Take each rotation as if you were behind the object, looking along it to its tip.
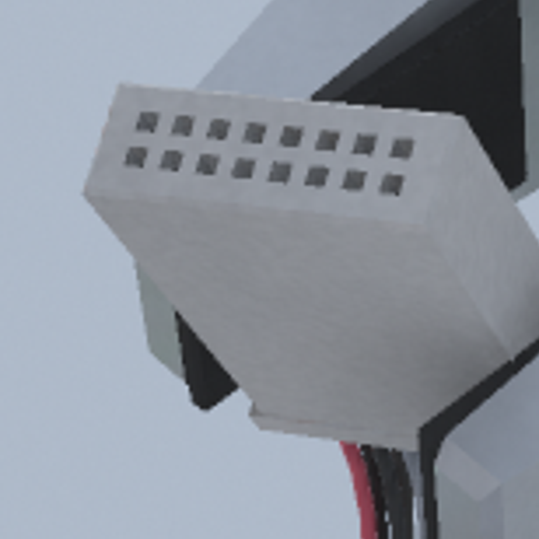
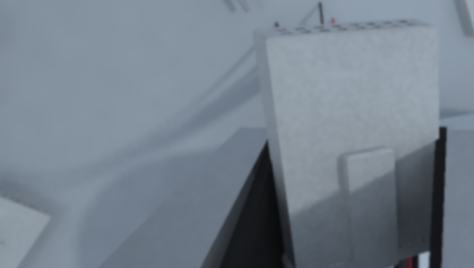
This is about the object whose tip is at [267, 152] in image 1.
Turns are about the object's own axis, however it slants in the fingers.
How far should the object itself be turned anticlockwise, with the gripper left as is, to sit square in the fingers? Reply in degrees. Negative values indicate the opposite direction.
29.8
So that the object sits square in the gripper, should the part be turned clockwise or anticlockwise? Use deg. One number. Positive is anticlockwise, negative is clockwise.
29.8
